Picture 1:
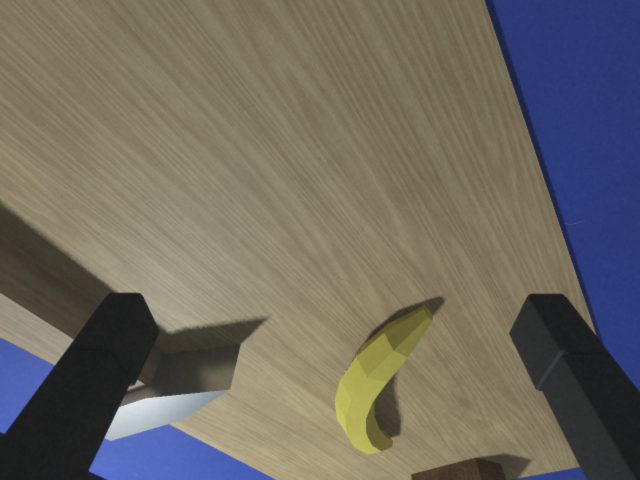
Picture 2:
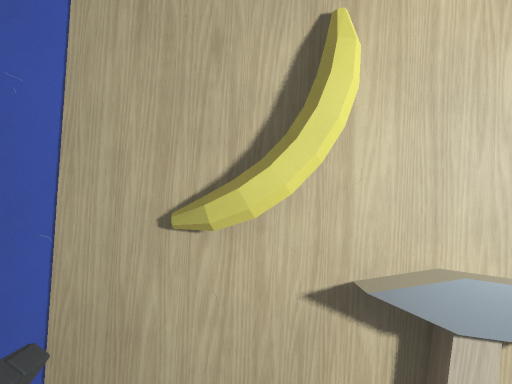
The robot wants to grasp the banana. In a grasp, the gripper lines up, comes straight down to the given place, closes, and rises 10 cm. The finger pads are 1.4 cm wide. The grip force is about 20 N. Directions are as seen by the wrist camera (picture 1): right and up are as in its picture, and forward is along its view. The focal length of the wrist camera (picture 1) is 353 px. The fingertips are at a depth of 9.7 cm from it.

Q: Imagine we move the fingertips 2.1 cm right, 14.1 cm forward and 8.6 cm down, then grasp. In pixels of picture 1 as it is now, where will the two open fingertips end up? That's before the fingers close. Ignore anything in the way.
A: (282, 396) and (431, 398)

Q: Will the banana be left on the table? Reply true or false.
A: false
